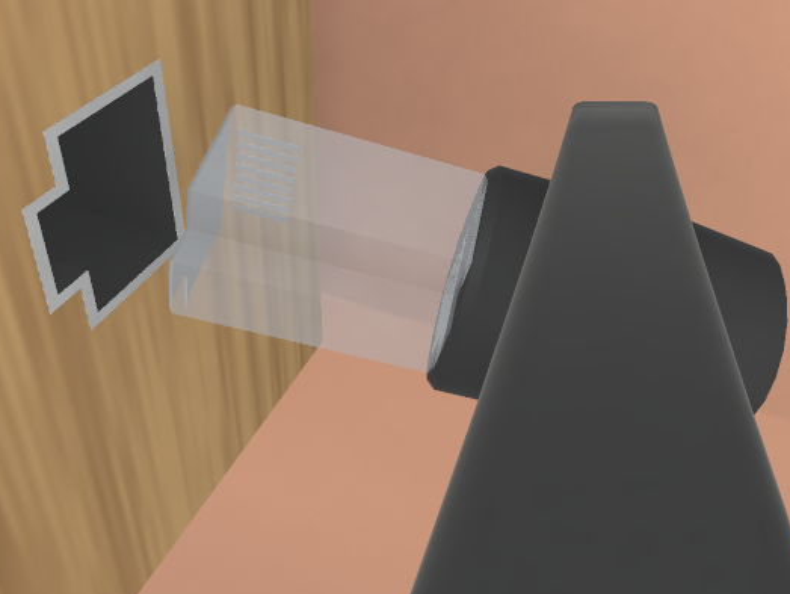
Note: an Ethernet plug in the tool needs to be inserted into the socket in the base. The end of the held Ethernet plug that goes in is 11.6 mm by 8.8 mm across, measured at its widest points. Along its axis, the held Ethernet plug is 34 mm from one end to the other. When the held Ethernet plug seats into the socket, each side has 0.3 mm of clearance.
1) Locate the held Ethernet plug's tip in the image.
[206, 209]
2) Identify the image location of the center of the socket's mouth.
[124, 194]
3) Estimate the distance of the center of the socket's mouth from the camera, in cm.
5.6 cm
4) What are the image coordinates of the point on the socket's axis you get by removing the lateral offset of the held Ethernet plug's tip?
[194, 215]
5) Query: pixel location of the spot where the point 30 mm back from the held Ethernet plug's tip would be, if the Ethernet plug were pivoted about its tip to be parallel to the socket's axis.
[713, 357]
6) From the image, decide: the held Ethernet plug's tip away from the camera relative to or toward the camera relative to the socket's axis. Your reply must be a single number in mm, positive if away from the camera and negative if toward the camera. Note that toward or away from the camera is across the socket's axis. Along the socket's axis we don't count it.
0.9
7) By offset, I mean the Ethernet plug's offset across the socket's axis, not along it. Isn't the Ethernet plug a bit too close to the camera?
No
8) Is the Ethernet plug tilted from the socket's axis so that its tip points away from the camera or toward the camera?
toward
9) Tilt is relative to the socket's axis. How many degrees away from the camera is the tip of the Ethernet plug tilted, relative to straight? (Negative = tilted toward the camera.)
-19°
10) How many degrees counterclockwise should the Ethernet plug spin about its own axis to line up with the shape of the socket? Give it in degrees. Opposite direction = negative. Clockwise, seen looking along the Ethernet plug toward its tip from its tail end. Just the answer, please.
-11
